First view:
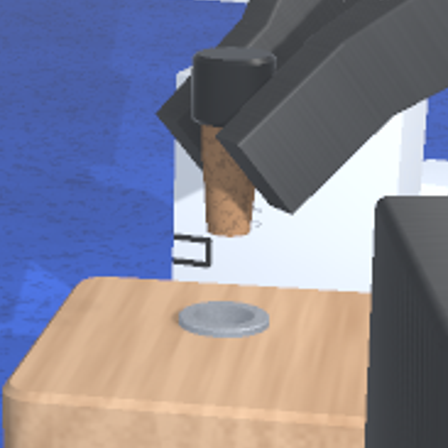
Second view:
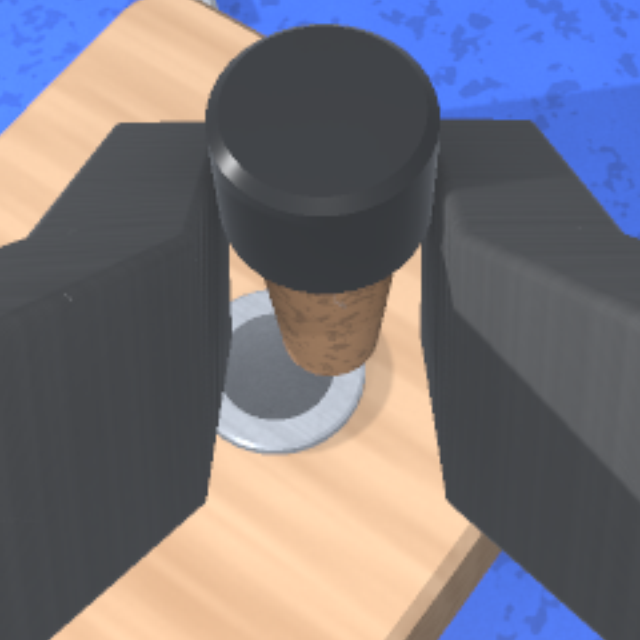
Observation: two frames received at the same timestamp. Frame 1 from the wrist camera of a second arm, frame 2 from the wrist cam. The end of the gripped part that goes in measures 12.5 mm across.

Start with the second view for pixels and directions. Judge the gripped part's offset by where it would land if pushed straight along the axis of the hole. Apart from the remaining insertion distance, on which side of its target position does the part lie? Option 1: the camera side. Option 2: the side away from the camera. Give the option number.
1

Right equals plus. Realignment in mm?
-6.0 mm

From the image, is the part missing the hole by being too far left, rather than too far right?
No
